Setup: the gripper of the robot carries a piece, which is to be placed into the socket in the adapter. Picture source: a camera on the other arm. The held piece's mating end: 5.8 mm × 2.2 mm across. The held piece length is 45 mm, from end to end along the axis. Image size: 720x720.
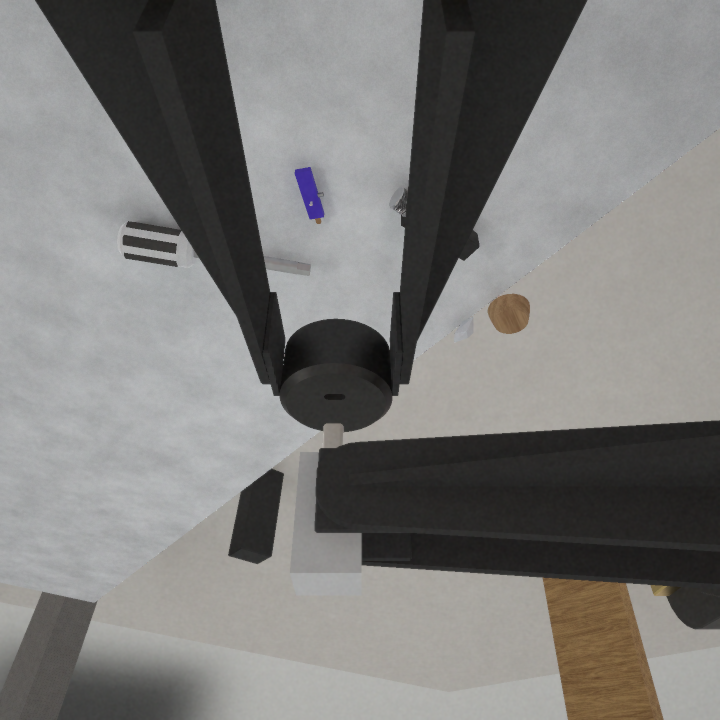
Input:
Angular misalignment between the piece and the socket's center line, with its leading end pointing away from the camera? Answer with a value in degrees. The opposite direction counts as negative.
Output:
0
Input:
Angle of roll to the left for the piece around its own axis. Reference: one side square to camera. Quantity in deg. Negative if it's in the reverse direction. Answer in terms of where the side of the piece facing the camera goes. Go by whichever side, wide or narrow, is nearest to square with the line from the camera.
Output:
3
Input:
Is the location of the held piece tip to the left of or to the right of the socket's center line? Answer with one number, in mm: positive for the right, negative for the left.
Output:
0.0
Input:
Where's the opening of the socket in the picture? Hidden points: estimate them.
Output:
[334, 396]
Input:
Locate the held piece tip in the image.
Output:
[333, 425]
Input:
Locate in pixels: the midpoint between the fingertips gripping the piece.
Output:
[319, 504]
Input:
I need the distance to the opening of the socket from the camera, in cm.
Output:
16.4 cm
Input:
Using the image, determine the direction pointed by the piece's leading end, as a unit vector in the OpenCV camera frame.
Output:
[0.00, -0.76, 0.65]
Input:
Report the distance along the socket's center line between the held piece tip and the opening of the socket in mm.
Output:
10.5 mm
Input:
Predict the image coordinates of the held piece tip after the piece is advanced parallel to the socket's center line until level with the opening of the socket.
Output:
[334, 396]
